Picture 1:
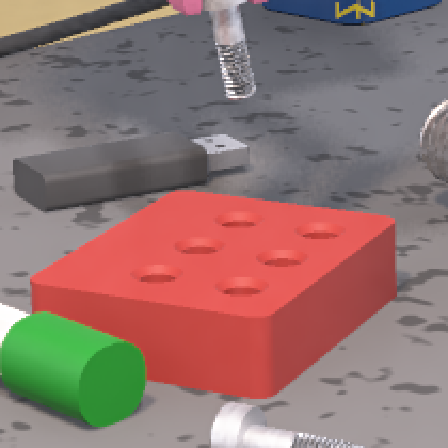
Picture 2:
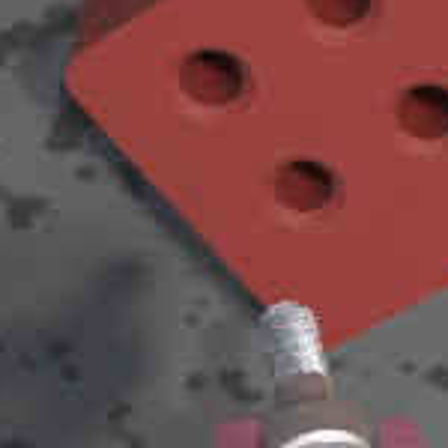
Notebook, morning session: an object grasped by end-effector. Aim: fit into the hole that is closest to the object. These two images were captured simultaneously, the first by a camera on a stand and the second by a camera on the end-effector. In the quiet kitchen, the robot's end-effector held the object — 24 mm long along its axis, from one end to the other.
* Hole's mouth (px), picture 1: x=238, y=219
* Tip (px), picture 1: x=241, y=94
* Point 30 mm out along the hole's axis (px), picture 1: x=234, y=70
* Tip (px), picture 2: x=286, y=323
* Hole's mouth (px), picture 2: x=302, y=192
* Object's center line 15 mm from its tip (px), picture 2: x=308, y=417
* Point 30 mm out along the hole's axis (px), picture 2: x=295, y=356
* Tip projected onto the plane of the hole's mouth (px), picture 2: x=293, y=188
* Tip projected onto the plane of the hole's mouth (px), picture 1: x=245, y=219
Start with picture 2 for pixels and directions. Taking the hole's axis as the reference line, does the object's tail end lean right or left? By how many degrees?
Right, 10 degrees
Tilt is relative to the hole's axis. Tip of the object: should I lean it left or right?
Right.
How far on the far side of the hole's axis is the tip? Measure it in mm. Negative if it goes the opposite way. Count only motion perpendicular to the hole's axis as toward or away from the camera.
-1
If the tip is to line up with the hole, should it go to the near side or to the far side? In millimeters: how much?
Far side, 1 mm
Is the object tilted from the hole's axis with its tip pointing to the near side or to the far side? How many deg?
0 degrees
